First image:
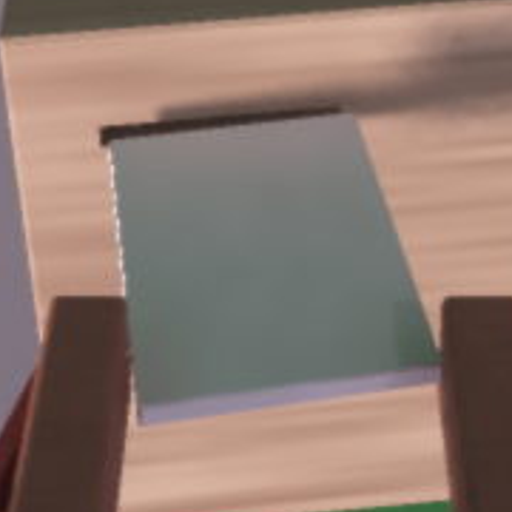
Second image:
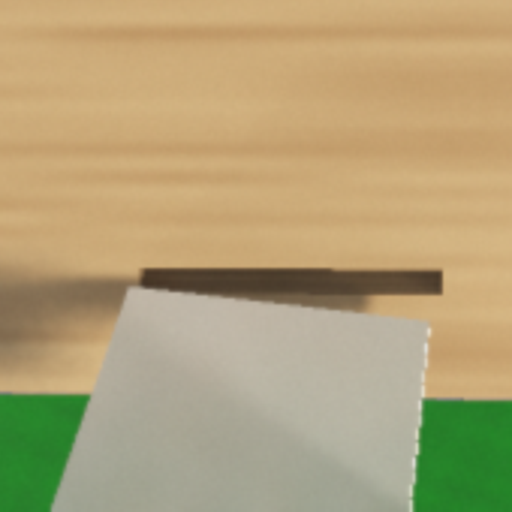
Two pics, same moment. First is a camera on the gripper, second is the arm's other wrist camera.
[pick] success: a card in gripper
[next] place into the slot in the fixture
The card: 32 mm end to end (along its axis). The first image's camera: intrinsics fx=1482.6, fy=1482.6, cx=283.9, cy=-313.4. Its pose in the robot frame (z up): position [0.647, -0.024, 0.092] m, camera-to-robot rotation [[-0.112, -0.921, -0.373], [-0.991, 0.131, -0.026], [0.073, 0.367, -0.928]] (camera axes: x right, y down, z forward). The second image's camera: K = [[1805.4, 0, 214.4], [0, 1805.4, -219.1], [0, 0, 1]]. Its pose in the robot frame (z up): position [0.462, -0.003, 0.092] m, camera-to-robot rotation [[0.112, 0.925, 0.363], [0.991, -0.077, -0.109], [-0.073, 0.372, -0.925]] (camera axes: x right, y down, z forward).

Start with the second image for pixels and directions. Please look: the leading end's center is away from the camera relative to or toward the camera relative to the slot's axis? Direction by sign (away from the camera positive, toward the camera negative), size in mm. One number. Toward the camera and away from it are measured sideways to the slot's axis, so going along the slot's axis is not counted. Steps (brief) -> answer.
The second image: leading end at (277, 312), slot at (290, 281)
The first image: leading end at (233, 133), slot at (222, 126)
Let g be the gap along the axis, d the offset away from the second image's camera, and s the offset to the right in the second image
s ≈ -0.9 mm
In the second image it looks 2.5 mm out along the axis: 0.61 g + 0.79 d = 2.5
In the first image it looks 0.8 mm out along the axis: 0.62 g - 0.79 d - 0.05 s = 0.8
Solving: g = 2.6 mm, d = 1.1 mm
Final answer: 1.1
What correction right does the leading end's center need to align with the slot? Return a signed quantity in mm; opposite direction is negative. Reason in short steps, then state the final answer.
Leading end at (277, 312), slot at (290, 281)
Gap along the axis ≈ 2.6 mm
Pushed straight in, it lands at (278, 292)
Its miss has a component of 11.1 px left
Scale that way ≈ 12.41 px/mm
Offset = 11.1 / 12.41 = 0.9 mm
Final answer: 0.9
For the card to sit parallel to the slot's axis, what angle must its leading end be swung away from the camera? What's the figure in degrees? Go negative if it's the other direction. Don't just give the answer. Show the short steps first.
Leading end at (277, 312)
20 mm back along its center line: (235, 497)
If it were straight, that would be at (265, 498)
The difference has a component of 1.7 px away from the camera
At about 11.23 px/mm, that's 1.7 / 11.23 = 0.2 mm
Its tail end leans asin(0.2 / 20) = 1° that way, so its leading end points toward the camera
Final answer: 1
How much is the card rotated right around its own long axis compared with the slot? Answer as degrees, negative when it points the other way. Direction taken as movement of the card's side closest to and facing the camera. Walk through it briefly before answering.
Across its leading end, its midline runs from (130, 296) to (428, 330)
Matched to the slot, that would run from (130, 301) to (428, 324)
So it's rolled about 3° right
Final answer: 3
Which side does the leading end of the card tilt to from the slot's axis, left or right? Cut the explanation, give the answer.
Right
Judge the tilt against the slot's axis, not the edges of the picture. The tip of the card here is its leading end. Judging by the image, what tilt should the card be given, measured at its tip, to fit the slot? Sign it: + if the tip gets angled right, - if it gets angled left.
-6°
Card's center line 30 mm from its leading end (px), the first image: (288, 376)
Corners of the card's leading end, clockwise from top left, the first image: (108, 139), (354, 111), (353, 128), (109, 157)
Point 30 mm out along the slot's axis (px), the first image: (235, 366)
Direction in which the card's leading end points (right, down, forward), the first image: [-0.18, -0.36, 0.92]
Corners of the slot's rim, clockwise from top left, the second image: (139, 267), (442, 269), (442, 295), (141, 292)
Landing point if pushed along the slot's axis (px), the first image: (232, 116)
